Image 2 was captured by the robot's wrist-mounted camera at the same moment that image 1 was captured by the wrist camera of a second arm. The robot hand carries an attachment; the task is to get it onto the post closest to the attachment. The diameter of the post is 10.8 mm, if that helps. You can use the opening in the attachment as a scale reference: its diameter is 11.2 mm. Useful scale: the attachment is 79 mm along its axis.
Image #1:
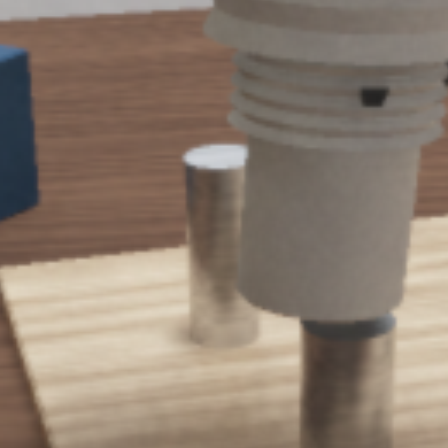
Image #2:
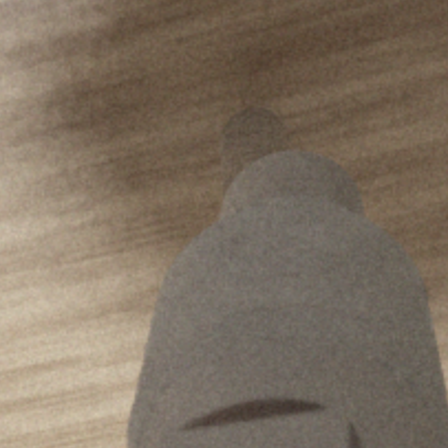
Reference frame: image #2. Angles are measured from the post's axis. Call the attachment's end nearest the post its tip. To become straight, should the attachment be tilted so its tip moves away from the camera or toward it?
It should be tilted so its tip moves away from the camera.
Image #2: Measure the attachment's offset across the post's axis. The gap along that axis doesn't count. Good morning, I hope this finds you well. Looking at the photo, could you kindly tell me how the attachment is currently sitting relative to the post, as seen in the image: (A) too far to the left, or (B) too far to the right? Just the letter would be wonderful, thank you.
B
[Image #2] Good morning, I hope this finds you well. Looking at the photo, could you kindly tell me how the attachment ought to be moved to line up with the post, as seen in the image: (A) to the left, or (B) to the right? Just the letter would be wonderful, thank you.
A
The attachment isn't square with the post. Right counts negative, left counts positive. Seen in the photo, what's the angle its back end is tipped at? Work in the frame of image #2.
5°
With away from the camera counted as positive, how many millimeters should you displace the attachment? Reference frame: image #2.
-1.3 mm
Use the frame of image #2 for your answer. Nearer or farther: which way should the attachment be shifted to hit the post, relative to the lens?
Nearer
